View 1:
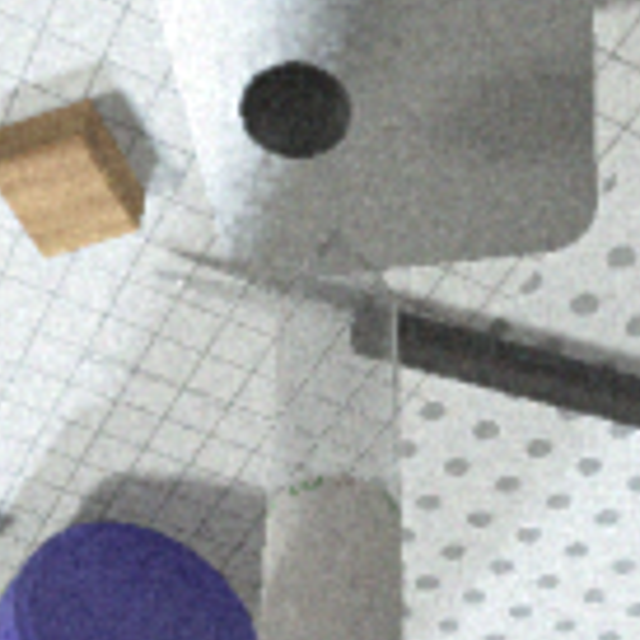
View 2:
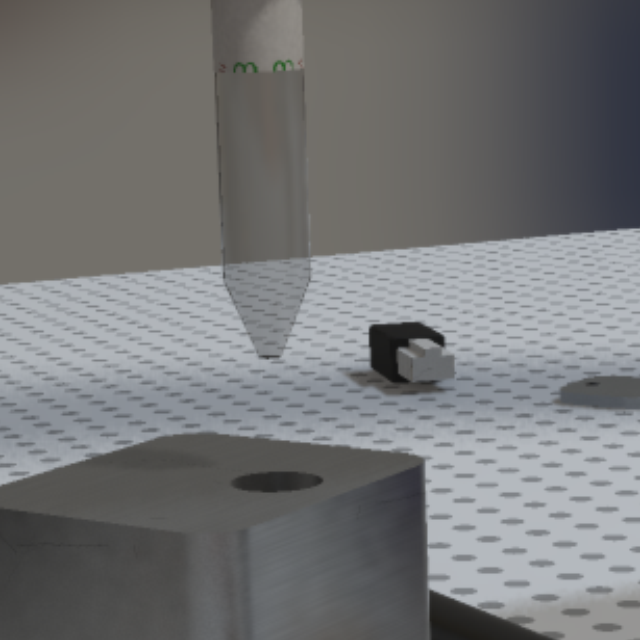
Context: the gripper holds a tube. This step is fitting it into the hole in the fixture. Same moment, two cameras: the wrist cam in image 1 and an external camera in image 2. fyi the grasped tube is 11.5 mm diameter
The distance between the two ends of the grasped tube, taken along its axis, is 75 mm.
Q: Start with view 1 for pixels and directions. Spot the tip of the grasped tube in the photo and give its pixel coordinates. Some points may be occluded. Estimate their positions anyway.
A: [339, 240]
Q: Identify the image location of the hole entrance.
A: [295, 111]
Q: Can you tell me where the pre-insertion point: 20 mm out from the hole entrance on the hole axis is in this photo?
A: [289, 232]
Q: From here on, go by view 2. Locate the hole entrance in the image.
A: [276, 481]
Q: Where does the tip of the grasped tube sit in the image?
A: [270, 357]
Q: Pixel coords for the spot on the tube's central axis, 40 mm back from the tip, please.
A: [258, 51]
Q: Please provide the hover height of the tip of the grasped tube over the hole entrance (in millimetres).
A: 15.1 mm
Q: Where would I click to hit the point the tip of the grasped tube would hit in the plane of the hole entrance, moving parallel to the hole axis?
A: [274, 470]
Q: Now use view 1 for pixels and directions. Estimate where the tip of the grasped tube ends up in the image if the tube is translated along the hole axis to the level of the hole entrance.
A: [340, 151]
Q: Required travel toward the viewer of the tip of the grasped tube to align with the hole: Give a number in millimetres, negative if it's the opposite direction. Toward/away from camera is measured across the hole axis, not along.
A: 4.7
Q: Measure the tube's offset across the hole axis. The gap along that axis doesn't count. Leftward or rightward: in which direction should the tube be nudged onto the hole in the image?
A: Leftward
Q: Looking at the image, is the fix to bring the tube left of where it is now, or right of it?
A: The fix is to bring it left.
